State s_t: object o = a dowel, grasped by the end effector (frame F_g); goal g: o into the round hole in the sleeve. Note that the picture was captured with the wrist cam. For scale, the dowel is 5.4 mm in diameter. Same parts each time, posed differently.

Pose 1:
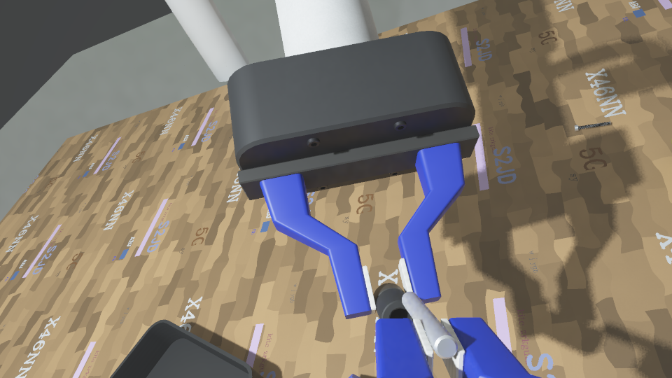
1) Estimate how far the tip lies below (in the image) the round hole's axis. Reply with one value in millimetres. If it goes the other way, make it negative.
-6.8

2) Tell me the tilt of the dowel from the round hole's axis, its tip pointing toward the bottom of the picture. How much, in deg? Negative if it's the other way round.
0
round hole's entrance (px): (400, 319)
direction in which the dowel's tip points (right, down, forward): [-0.02, 0.00, 1.00]

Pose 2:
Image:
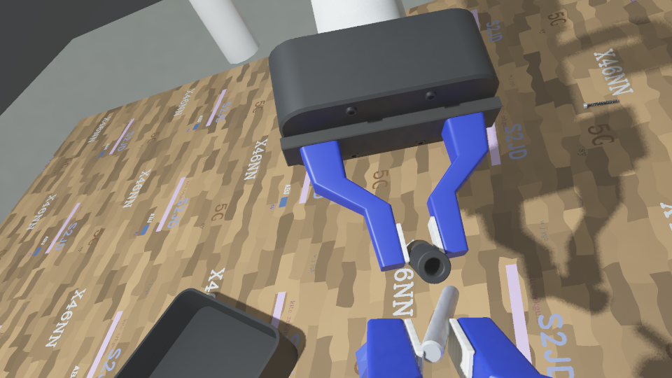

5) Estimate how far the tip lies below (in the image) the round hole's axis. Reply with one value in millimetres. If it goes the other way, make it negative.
4.0

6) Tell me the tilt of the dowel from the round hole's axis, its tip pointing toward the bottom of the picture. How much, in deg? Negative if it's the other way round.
-3
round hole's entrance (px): (434, 267)
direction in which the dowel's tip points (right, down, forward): [0.32, -0.09, 0.94]

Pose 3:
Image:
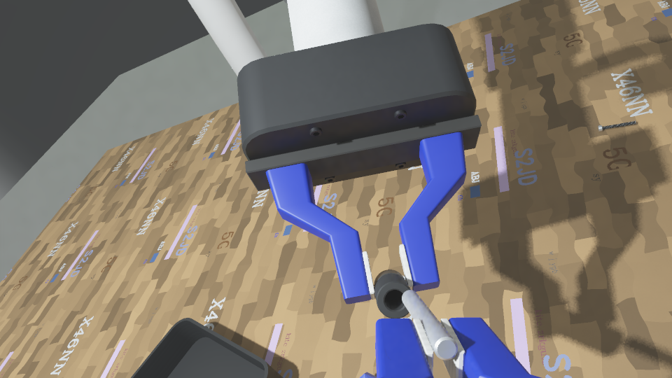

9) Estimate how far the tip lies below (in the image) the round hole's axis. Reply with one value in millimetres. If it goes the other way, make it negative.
-1.5

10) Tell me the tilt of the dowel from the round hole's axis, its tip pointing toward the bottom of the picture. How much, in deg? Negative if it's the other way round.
-3
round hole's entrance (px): (395, 300)
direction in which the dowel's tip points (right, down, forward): [-0.02, -0.02, 1.00]

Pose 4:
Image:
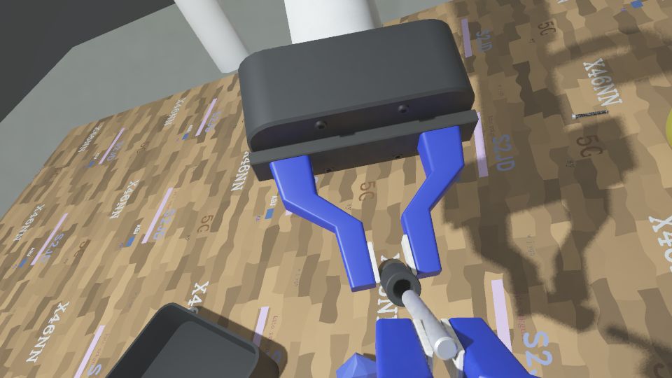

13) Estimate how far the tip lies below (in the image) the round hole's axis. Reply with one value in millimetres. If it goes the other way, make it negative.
0.0

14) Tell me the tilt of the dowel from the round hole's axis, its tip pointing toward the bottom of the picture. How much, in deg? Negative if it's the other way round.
0
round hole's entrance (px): (403, 289)
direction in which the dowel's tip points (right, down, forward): [-0.02, -0.02, 1.00]

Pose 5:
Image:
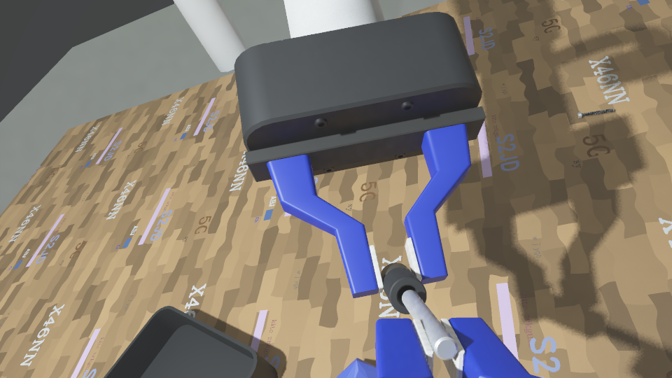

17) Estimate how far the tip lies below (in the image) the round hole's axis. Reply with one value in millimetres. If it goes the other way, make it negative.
-0.1

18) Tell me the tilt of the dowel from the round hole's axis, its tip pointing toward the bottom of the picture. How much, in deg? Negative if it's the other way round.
0
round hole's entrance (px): (408, 296)
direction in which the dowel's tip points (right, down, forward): [-0.02, -0.02, 1.00]
